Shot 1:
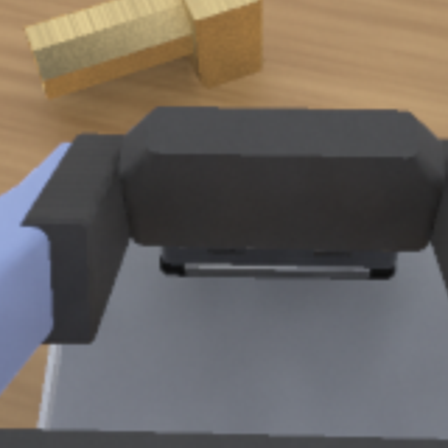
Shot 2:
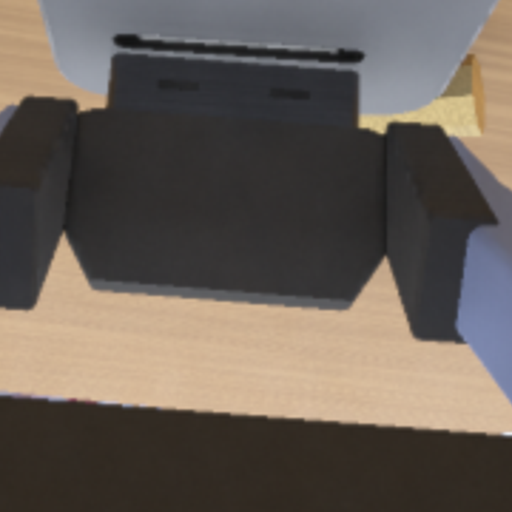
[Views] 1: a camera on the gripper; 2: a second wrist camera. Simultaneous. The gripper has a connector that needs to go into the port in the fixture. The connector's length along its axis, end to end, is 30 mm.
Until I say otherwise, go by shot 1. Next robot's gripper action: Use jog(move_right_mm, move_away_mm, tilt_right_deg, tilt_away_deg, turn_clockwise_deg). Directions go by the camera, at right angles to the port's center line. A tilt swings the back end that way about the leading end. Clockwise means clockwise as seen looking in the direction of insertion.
jog(-0.3, -0.1, 0, 0, 0)
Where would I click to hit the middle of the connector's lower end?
[278, 253]
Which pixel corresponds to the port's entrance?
[277, 262]
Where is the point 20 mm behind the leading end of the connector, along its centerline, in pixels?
[280, 178]
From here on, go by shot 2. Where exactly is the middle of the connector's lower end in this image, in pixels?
[235, 66]
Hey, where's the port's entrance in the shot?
[238, 49]
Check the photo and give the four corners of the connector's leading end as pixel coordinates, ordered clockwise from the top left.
[111, 51], [361, 70], [356, 81], [113, 63]
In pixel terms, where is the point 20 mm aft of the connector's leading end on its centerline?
[225, 213]
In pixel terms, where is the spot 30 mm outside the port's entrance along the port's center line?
[225, 272]
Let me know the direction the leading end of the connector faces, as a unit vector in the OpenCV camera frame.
[0.08, -0.91, 0.40]
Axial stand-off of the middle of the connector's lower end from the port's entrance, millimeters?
2.5 mm
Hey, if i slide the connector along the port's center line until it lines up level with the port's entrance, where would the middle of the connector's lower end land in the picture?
[236, 49]
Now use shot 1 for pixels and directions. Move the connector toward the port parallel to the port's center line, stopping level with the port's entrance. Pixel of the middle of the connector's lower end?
[278, 262]
